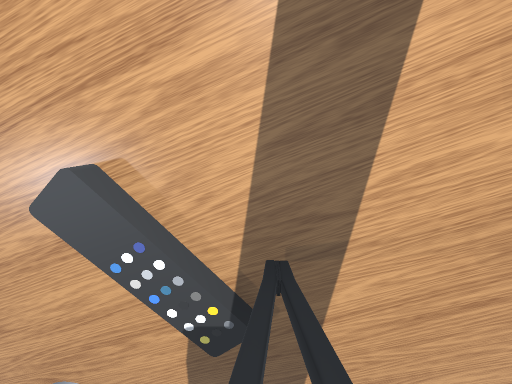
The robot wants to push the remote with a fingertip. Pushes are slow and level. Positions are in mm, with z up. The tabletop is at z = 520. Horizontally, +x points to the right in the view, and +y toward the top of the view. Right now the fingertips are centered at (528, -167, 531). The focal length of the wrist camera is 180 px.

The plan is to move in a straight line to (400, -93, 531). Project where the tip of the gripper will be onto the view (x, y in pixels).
(47, 149)

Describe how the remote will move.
It slides along with almost no turn.

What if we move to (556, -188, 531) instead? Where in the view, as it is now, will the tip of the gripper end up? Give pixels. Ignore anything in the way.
(316, 294)

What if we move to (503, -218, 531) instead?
(240, 324)
